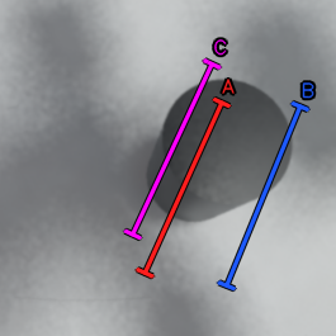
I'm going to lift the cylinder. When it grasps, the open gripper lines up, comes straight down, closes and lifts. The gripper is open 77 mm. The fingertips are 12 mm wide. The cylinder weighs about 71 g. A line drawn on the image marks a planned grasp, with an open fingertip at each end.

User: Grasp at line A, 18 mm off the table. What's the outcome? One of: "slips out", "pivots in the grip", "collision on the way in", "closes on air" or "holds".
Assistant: holds
